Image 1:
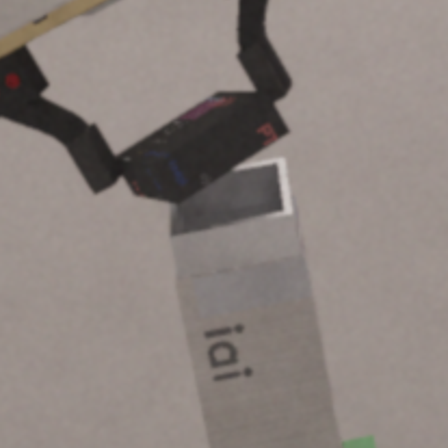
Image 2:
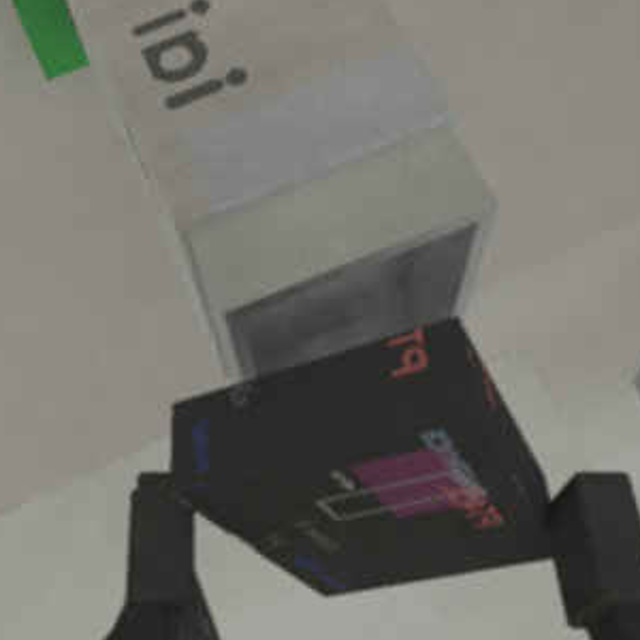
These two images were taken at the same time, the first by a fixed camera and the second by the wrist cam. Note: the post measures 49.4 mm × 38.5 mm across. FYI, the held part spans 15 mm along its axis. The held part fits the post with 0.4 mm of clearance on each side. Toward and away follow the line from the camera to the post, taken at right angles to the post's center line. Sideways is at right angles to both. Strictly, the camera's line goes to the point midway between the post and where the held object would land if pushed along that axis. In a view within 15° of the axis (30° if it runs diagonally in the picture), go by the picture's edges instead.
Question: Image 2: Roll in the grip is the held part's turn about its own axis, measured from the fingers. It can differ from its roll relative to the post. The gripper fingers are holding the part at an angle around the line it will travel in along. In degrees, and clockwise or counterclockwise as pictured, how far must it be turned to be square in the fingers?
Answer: 30.4 degrees, clockwise
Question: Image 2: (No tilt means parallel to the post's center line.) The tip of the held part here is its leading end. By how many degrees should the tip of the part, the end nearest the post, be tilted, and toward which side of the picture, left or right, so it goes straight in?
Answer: 17.0° to the left
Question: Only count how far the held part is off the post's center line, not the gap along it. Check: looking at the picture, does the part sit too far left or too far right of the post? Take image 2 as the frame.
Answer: Too far left
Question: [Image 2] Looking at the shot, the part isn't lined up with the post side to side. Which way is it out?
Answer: Left
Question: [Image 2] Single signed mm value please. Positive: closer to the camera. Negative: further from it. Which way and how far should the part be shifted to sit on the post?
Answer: 5.8
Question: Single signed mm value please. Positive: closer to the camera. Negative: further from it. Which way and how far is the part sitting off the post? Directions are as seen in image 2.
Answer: -5.8
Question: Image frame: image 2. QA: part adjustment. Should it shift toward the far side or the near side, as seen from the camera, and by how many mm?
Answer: Near side, 5.8 mm
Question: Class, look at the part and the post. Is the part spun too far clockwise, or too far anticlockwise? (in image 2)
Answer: anticlockwise
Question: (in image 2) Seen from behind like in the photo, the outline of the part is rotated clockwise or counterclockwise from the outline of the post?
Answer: counterclockwise
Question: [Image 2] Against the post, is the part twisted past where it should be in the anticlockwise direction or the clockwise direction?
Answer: anticlockwise
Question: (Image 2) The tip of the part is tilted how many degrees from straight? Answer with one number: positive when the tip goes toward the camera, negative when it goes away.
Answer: -12.5°
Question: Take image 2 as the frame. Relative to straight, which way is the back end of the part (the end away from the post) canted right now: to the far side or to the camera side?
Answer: Camera side
